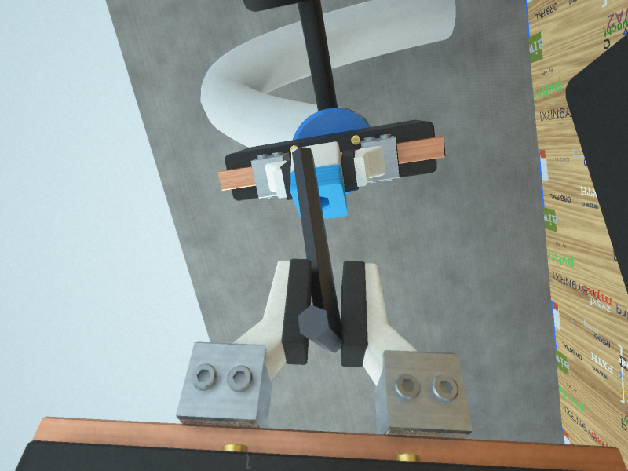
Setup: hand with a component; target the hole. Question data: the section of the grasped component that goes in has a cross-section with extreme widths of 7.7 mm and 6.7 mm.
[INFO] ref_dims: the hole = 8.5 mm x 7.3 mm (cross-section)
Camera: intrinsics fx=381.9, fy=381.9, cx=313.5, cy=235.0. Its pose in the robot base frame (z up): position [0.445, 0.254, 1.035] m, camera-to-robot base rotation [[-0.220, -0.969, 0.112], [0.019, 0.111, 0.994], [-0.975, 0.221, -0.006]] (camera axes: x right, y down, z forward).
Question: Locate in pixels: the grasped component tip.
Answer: (302, 152)
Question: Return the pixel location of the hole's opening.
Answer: (320, 203)
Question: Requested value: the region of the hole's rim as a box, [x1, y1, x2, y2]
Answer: [310, 197, 329, 209]
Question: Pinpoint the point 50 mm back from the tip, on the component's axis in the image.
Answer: (323, 289)
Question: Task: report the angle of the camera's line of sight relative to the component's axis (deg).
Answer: 52°
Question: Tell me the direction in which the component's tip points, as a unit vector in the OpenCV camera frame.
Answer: [-0.14, -0.89, 0.43]
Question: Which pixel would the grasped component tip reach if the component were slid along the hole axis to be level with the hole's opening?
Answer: (302, 151)
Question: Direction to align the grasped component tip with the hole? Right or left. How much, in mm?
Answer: Right, 6.4 mm
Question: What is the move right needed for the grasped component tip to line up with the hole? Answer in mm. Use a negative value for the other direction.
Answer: 6.4
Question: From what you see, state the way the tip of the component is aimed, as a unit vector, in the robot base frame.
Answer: [0.94, 0.32, -0.07]
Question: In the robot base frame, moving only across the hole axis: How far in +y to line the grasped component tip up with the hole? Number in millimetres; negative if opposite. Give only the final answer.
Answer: 26.7
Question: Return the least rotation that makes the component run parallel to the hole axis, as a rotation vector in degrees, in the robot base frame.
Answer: [-1, 6, 9]
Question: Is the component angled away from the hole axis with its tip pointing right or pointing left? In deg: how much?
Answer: Left, 7°
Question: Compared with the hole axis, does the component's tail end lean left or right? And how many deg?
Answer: Right, 7°
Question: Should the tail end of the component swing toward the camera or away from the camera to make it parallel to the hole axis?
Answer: Toward
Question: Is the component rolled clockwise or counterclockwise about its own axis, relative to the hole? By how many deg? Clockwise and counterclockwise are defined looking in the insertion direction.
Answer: Counterclockwise, 2°
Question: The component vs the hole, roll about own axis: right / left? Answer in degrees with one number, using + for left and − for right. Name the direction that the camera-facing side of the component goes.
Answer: 2
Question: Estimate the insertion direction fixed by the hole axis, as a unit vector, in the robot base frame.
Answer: [0.87, 0.46, -0.17]
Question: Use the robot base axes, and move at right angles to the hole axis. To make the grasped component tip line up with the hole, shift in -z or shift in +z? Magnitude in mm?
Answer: -z, 3.0 mm
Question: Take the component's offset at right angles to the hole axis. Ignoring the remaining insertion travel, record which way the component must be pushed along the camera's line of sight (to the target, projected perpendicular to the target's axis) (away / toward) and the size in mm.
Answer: Away, 29.9 mm
